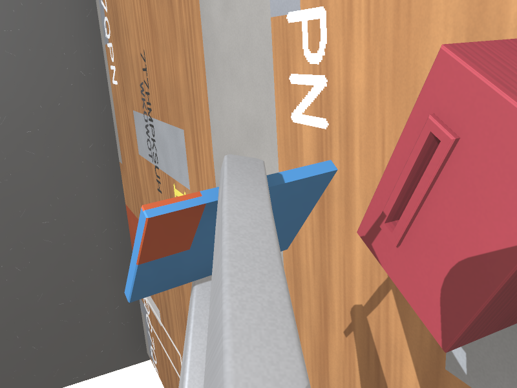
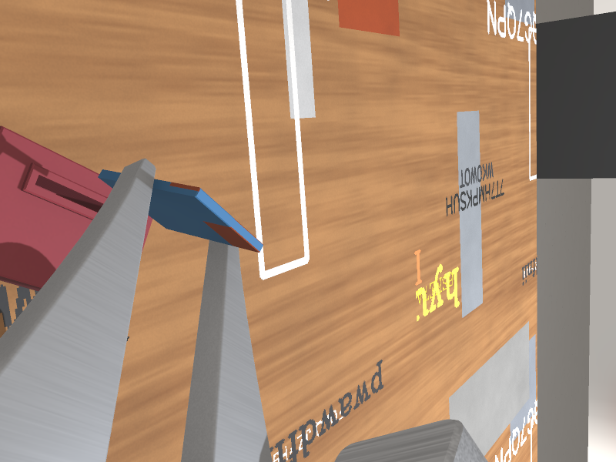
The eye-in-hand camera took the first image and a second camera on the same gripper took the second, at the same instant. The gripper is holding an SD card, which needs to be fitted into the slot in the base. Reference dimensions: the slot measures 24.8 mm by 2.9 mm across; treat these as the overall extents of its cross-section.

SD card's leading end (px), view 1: (307, 208)
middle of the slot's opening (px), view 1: (409, 186)
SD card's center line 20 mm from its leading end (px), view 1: (207, 238)
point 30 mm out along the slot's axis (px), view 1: (274, 216)
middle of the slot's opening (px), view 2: (79, 198)
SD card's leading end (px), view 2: (135, 200)
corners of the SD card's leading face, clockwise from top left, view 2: (101, 169), (169, 221), (165, 228), (97, 177)
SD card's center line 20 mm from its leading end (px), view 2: (192, 213)
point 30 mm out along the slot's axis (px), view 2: (153, 201)
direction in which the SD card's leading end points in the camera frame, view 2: [-0.79, -0.17, 0.59]
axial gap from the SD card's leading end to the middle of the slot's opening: 23.4 mm
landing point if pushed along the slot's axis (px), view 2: (80, 199)
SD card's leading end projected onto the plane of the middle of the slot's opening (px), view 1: (410, 185)
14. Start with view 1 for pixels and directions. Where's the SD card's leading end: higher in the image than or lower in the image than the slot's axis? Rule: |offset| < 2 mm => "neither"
neither
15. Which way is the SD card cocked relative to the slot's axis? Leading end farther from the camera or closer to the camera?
farther
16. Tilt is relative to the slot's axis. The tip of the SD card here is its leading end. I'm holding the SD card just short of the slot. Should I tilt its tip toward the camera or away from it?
Toward the camera.
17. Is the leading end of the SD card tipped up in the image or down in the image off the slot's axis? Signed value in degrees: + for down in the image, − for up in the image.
-3
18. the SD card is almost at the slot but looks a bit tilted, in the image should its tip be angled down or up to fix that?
its tip should be angled down.
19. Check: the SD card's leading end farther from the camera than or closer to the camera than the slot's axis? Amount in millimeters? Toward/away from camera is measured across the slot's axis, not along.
0.1 mm closer
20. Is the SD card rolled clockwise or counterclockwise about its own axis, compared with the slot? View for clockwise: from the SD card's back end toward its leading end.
clockwise
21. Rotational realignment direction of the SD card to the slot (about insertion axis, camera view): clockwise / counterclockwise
counterclockwise
